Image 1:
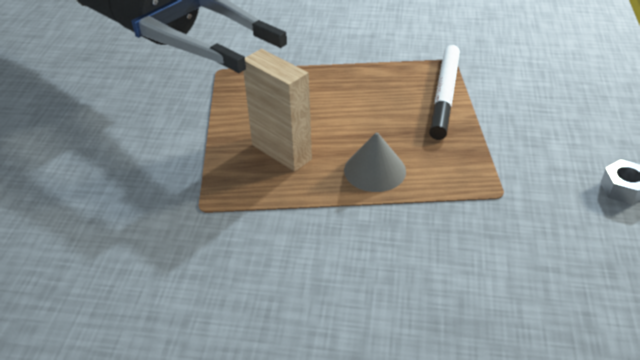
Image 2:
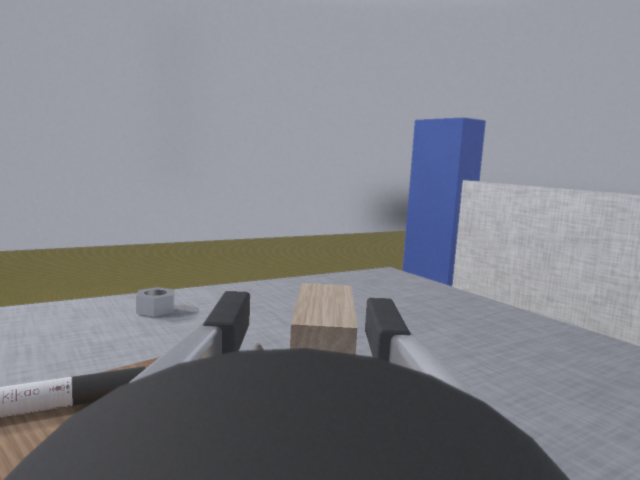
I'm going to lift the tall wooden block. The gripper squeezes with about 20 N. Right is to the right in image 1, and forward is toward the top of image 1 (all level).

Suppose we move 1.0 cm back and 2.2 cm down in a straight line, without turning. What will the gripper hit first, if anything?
Nothing
